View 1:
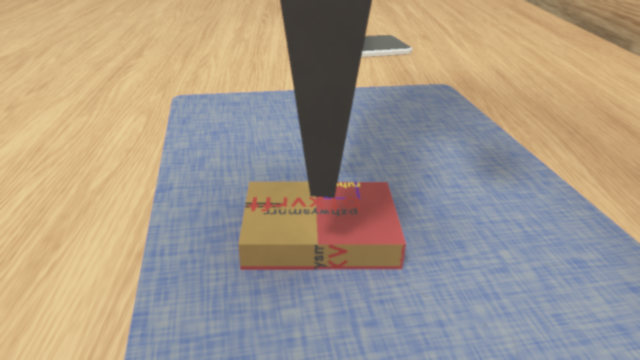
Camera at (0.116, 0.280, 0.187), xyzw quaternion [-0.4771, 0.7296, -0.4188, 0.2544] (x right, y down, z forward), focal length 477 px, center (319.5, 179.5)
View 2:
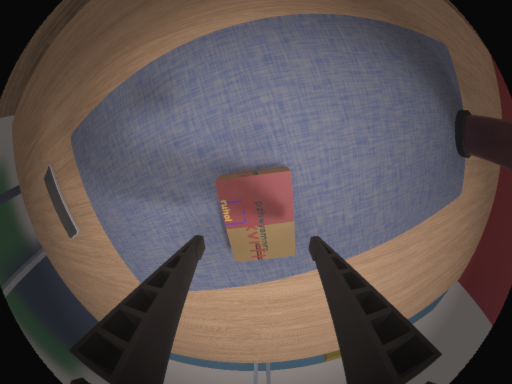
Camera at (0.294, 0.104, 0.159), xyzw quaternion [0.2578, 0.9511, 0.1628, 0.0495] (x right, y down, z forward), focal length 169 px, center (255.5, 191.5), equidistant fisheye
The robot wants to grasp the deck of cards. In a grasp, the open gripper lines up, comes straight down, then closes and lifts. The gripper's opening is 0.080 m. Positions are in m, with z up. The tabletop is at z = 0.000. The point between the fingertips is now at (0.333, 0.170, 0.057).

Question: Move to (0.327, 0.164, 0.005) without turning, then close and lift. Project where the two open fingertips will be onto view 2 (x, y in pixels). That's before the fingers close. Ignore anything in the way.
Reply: (219, 204) and (298, 204)

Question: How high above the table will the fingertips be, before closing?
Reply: 0.005 m

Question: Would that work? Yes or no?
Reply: Yes
